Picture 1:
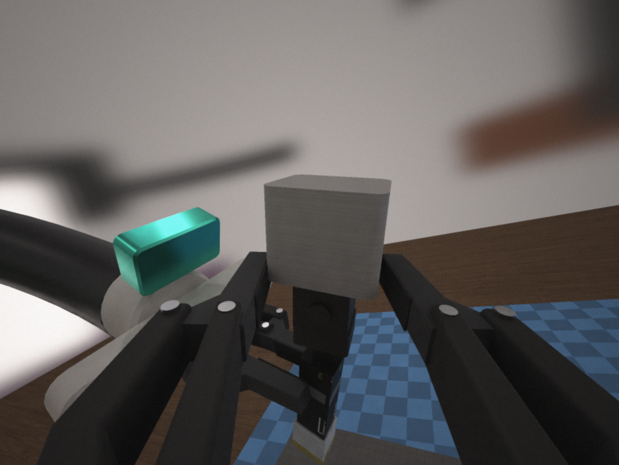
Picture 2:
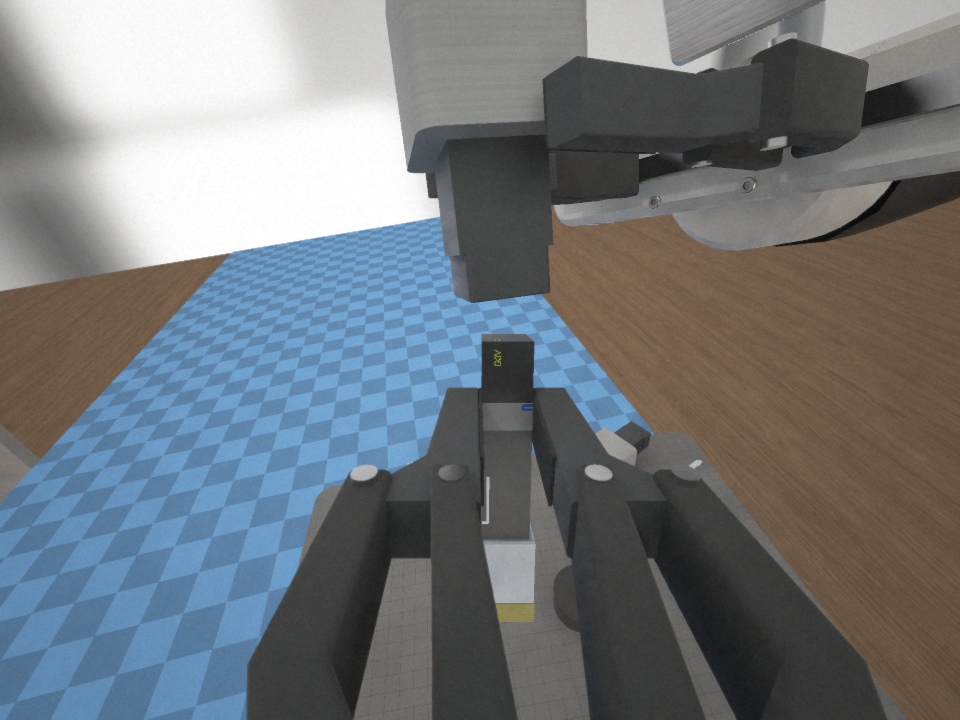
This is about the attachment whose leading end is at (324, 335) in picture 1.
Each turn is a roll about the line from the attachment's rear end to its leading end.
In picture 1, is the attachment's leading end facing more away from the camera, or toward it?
Away
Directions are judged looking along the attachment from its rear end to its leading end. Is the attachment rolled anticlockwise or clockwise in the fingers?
Clockwise
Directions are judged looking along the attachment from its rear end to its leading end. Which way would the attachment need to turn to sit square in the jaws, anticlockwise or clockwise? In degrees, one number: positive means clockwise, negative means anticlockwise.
-18.3
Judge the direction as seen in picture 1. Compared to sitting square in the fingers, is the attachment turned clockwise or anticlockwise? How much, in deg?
Clockwise, 18.3°
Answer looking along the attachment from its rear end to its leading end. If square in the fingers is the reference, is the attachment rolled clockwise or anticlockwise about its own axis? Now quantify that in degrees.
Clockwise, 18.3°
